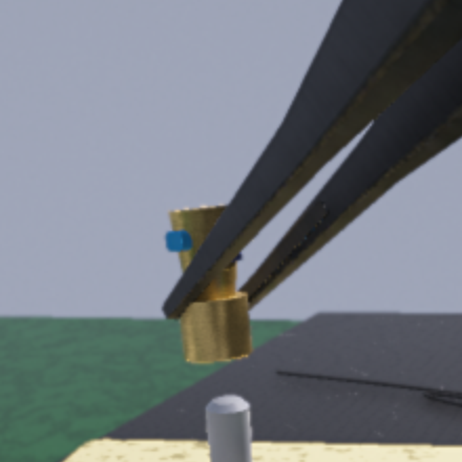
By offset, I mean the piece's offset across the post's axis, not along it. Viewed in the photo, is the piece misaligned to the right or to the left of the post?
Left
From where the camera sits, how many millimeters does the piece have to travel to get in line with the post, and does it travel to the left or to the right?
1 mm, to the right
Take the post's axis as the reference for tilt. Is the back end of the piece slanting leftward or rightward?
It slants leftward.
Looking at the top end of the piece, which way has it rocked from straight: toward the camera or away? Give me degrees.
Away from the camera, 4°
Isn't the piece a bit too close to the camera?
No
